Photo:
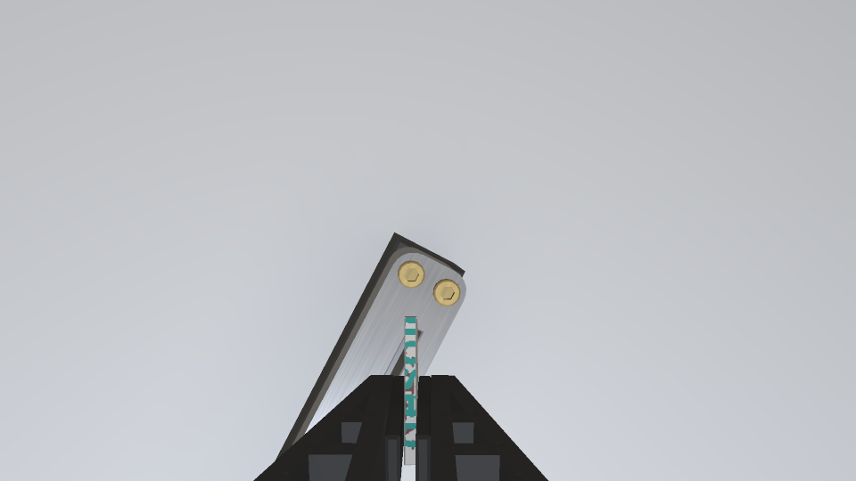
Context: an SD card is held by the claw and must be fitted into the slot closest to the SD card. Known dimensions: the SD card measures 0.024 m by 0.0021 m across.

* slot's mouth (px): (392, 374)
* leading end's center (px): (413, 383)
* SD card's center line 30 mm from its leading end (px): (410, 388)
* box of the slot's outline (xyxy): [363, 326, 422, 422]
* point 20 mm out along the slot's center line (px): (396, 399)
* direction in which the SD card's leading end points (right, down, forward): [-0.01, 0.18, 0.98]
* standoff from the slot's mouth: 21.6 mm
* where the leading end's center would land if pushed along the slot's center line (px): (406, 358)

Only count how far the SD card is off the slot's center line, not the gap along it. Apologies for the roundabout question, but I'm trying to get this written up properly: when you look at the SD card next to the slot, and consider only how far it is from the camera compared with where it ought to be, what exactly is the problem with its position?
It's too close to the camera

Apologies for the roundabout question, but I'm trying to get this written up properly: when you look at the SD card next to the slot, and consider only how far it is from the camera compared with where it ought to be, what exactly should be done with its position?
Move it farther from the camera

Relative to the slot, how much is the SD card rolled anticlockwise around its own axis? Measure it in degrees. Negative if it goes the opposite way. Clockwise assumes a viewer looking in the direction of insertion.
+27

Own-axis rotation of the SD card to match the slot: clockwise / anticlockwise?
clockwise

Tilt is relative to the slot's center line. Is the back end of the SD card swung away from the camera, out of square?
No

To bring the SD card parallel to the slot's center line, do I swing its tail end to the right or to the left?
right

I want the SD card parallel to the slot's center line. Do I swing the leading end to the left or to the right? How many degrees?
left, 2°
